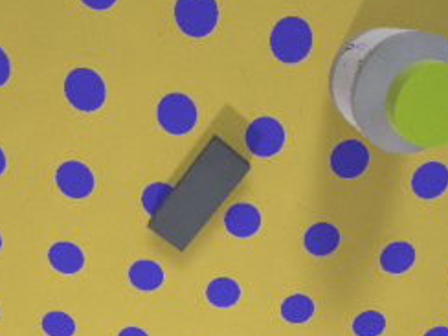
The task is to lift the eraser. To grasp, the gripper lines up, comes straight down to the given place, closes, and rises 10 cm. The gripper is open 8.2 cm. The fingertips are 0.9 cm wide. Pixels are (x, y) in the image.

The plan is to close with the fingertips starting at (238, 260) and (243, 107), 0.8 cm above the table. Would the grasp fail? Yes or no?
Yes
